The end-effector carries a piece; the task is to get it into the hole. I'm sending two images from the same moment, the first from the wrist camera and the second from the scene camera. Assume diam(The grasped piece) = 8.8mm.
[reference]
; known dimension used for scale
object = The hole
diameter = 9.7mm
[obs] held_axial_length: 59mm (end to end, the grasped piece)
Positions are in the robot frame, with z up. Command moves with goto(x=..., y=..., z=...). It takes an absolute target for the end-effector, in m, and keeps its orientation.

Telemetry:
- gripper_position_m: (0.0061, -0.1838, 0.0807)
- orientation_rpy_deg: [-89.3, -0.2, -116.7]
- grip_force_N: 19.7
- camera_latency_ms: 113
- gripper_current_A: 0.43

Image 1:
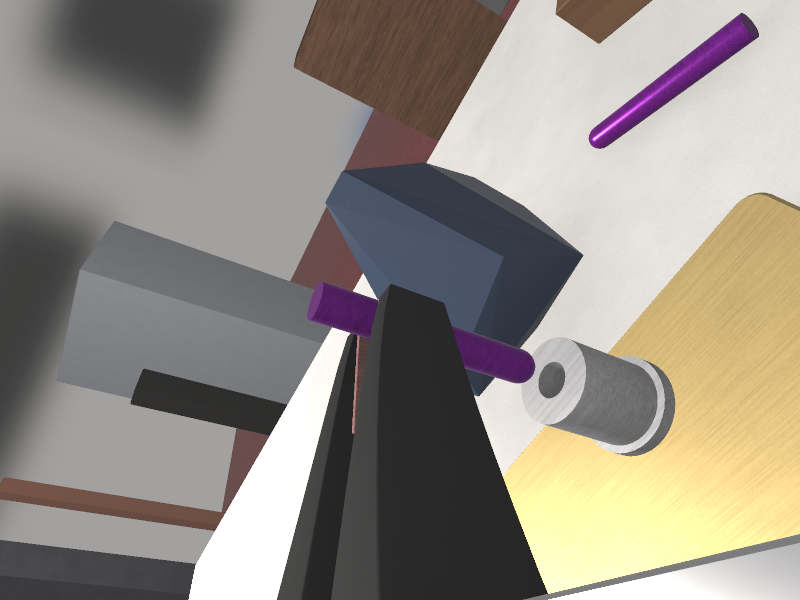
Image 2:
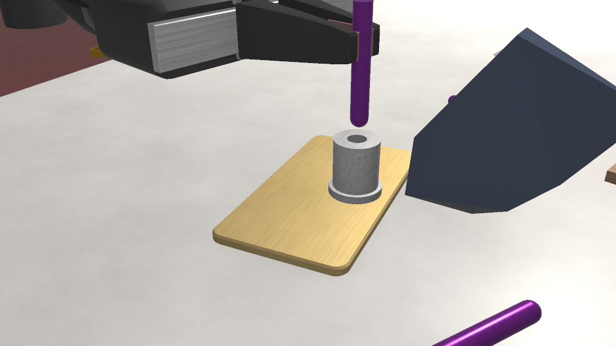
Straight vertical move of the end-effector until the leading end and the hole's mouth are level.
goto(x=0.0061, y=-0.1838, z=0.0739)
